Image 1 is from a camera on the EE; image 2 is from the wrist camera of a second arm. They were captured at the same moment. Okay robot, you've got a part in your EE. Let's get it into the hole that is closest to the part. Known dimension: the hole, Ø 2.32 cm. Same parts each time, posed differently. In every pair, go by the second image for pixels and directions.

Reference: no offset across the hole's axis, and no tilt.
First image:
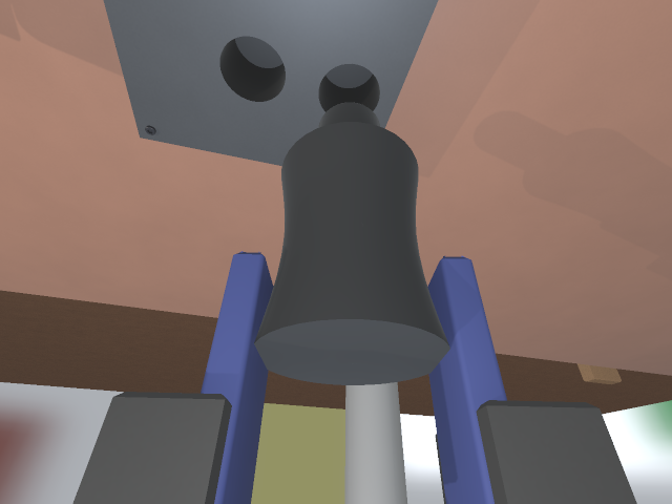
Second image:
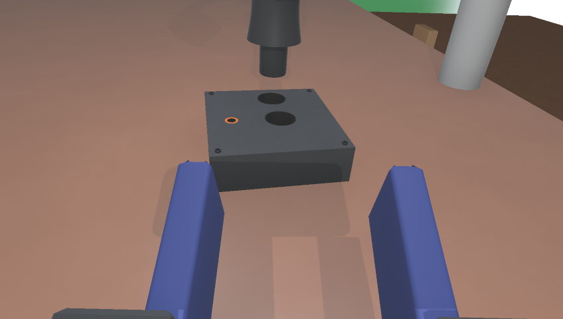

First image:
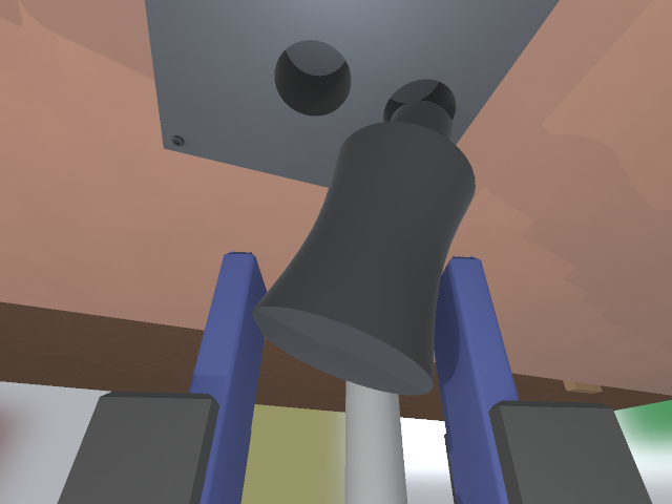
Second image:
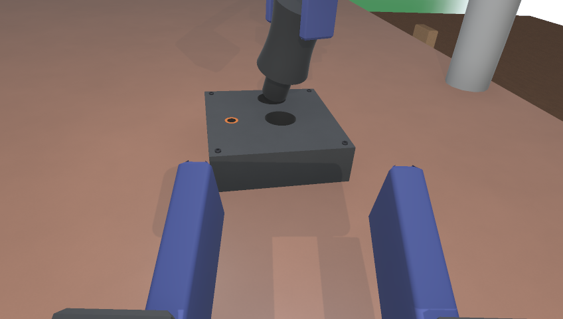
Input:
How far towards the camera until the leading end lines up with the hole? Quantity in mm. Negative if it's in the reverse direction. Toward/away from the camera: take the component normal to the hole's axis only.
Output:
2.2
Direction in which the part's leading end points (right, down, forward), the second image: [-0.26, 0.63, 0.73]

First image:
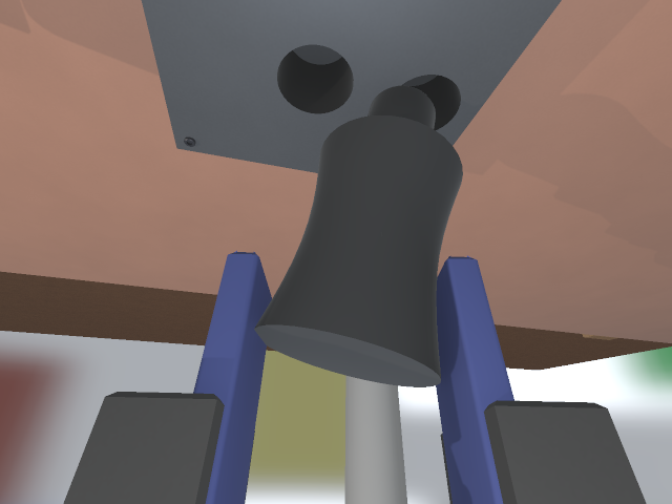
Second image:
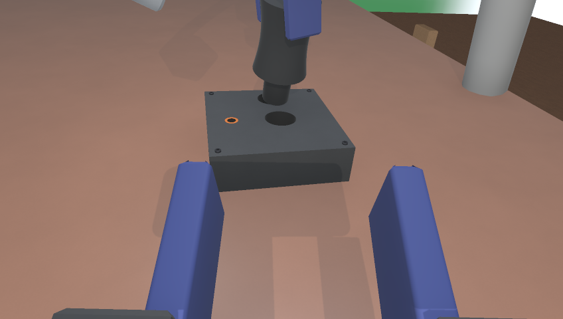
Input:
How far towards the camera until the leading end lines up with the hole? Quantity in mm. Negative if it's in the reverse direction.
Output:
-6.5
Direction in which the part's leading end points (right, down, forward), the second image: [-0.14, 0.69, 0.71]

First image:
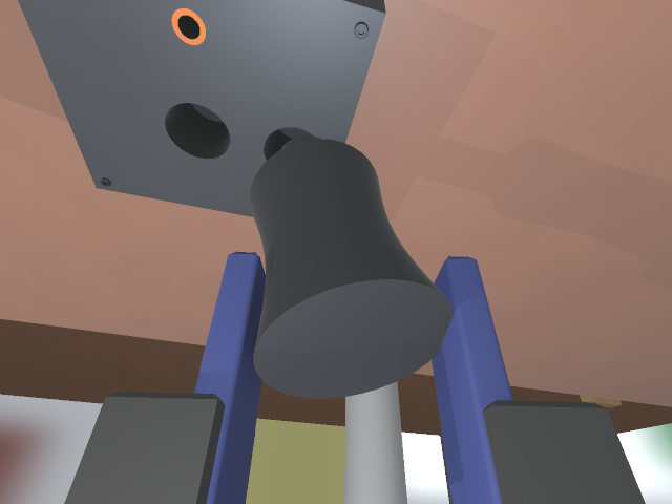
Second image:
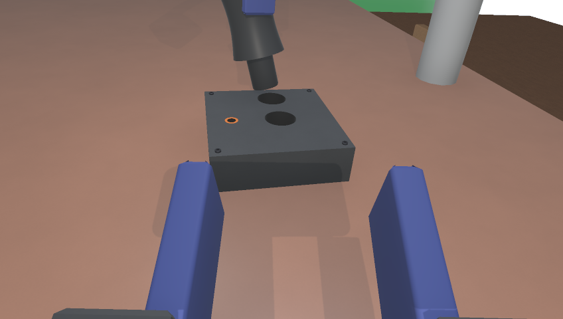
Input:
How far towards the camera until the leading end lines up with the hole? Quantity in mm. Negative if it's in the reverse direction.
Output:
3.9
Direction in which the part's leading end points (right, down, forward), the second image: [0.19, 0.88, 0.43]

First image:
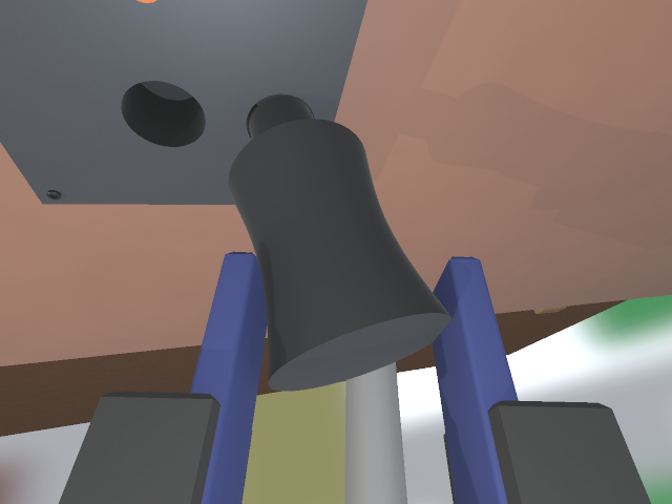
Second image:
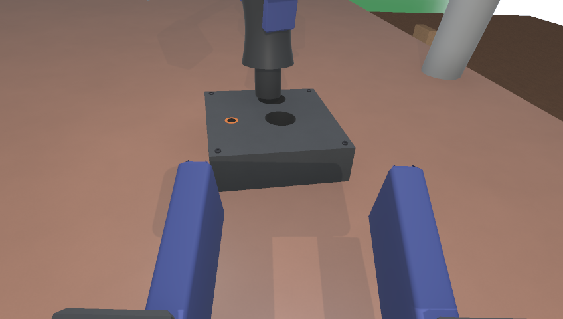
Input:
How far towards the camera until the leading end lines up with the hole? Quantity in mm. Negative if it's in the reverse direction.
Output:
-1.4
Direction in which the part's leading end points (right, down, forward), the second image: [-0.02, 0.88, 0.47]

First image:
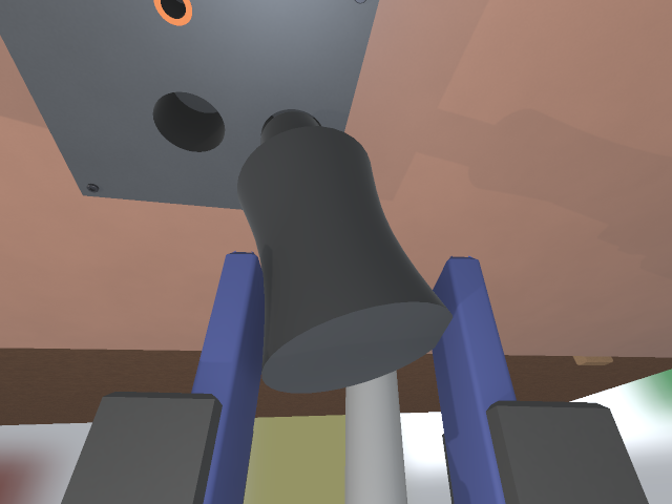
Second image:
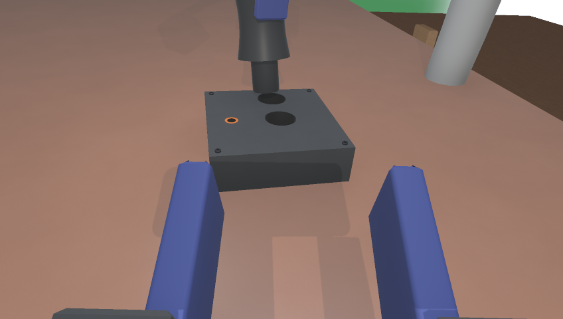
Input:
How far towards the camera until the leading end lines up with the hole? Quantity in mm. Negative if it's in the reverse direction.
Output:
-2.1
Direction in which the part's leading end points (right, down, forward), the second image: [0.04, 0.91, 0.41]
